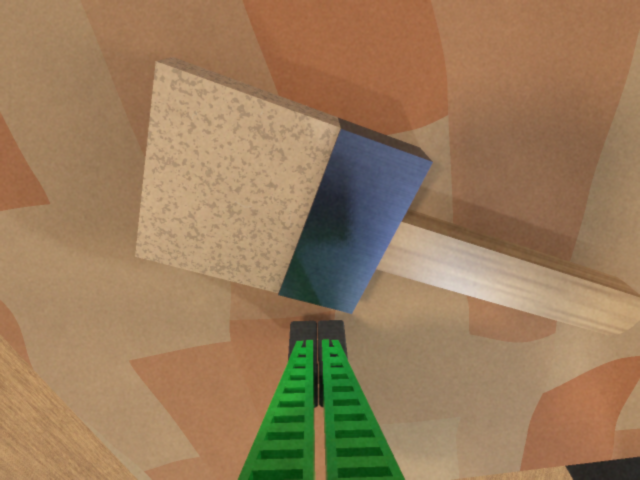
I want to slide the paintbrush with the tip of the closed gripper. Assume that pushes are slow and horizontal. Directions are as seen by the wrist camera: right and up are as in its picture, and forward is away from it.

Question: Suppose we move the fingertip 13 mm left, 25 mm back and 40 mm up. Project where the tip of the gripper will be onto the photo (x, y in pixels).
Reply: [273, 229]

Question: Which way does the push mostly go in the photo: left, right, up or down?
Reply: up

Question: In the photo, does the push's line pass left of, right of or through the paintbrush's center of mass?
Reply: Left of it

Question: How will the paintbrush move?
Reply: It slides, and turns clockwise by about 20° (seen from above).

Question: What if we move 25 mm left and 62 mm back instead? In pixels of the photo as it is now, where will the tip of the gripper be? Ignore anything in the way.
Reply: [191, 421]
